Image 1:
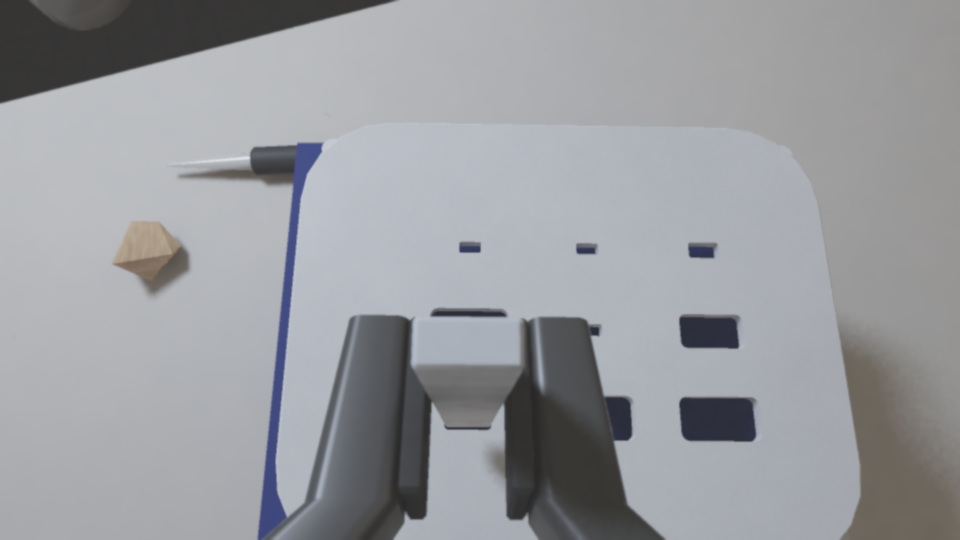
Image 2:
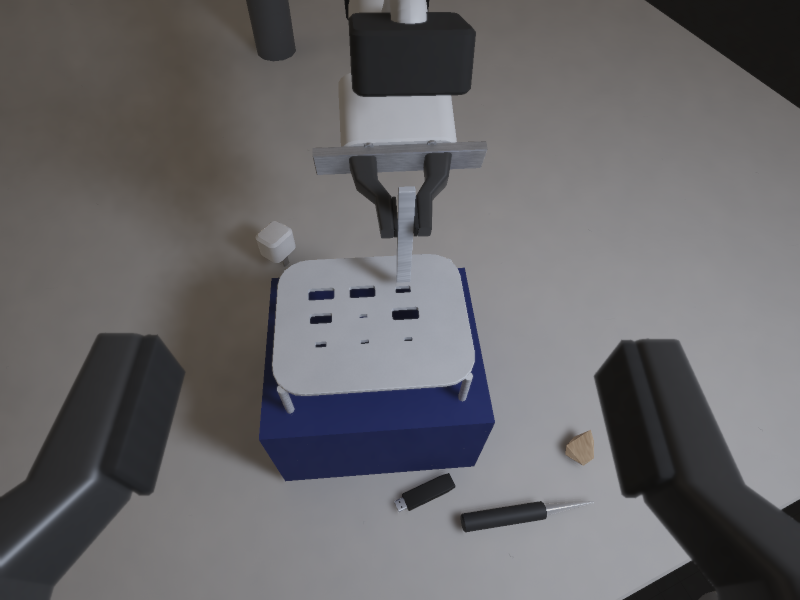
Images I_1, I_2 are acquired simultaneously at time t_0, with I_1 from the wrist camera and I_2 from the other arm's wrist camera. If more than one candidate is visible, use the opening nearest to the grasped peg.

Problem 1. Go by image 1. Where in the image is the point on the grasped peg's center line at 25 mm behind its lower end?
[468, 403]
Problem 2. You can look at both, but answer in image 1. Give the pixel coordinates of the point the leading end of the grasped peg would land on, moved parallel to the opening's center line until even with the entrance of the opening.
[467, 419]
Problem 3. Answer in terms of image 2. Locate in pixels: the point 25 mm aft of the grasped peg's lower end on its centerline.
[404, 253]
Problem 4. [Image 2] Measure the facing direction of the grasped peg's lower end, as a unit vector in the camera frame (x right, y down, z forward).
[-0.02, 0.56, 0.83]
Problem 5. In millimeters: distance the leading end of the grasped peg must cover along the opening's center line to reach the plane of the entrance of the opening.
9.2 mm
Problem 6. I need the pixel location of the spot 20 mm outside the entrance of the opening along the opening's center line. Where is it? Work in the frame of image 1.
[468, 408]
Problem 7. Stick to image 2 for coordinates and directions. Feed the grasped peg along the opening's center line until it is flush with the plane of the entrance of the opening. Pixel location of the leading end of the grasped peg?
[402, 288]
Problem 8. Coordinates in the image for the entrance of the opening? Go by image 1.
[468, 416]
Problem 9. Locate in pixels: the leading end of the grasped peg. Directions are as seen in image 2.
[403, 280]
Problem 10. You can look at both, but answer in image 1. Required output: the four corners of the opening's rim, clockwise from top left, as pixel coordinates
[444, 403], [492, 403], [492, 430], [443, 429]
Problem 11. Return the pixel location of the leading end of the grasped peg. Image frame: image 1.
[467, 415]
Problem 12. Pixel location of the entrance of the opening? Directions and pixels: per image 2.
[403, 289]
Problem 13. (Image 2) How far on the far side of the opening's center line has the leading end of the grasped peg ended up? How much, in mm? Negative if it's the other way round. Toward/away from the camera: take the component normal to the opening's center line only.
0.5
